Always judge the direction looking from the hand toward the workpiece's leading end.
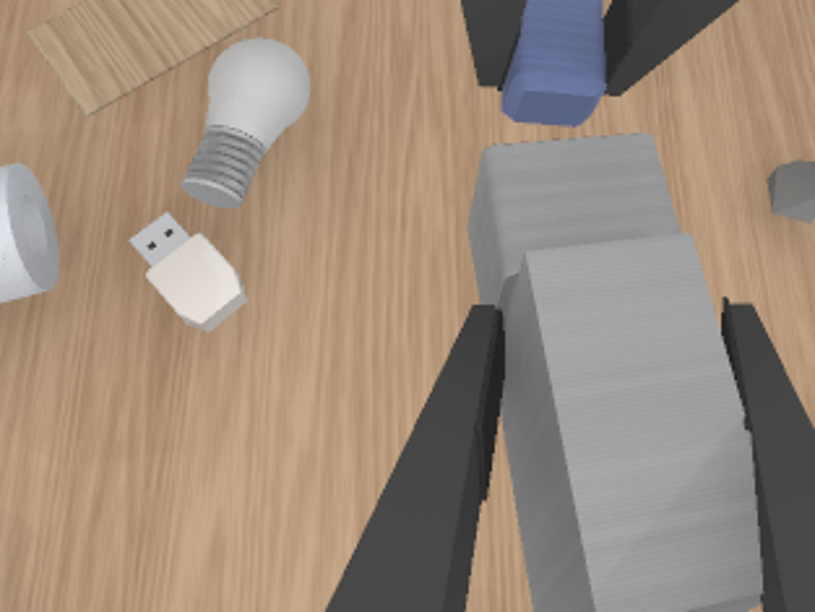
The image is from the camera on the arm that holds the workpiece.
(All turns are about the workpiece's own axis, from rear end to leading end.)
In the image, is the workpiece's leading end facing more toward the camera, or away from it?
Away
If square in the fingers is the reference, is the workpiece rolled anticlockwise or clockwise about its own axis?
Clockwise
